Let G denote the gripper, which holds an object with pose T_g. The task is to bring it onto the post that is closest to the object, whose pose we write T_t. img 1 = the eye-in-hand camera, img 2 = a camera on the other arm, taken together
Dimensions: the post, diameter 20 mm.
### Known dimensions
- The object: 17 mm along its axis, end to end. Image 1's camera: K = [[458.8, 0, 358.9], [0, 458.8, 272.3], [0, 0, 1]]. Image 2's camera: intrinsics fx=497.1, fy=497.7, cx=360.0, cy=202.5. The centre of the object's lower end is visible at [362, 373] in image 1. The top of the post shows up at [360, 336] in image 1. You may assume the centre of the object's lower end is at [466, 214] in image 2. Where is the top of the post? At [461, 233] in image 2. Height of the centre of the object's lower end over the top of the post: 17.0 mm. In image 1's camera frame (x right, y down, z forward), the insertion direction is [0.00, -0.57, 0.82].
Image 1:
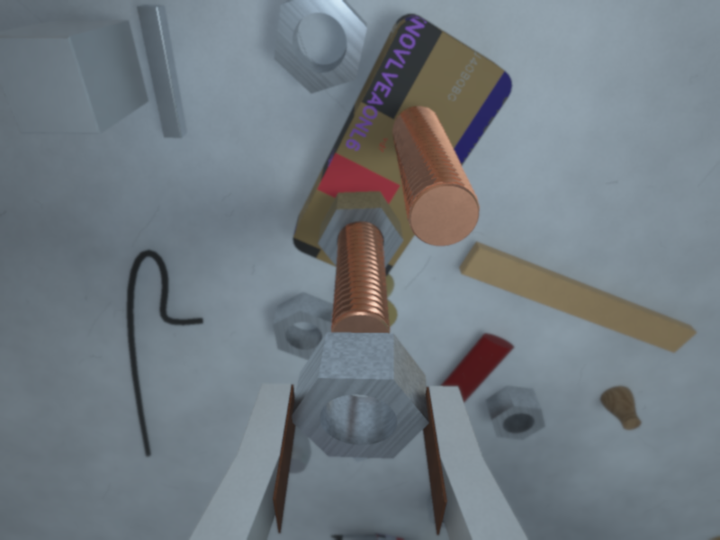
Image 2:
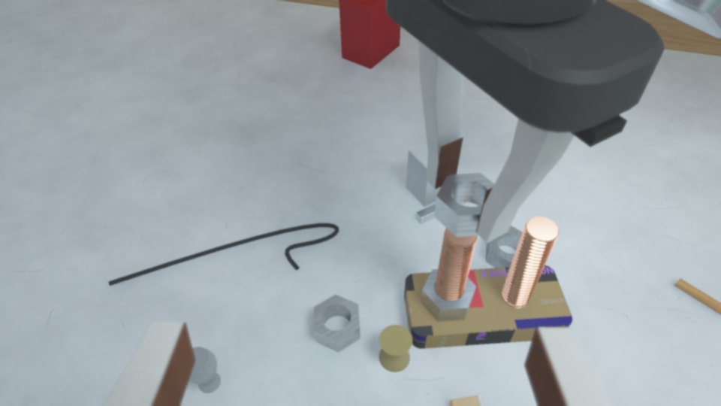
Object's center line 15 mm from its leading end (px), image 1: [358, 414]
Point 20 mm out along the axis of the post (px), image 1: [360, 383]
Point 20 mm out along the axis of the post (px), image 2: [465, 211]
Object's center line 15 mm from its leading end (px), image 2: [469, 195]
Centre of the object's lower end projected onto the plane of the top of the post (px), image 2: [462, 233]
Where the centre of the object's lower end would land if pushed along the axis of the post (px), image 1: [362, 334]

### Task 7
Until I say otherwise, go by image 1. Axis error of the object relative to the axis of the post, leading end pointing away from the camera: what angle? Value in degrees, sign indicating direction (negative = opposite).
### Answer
0

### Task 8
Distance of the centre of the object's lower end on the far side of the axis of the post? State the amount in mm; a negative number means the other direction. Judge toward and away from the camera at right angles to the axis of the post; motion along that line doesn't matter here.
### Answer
-1

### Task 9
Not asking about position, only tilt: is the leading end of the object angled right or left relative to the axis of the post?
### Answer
Right
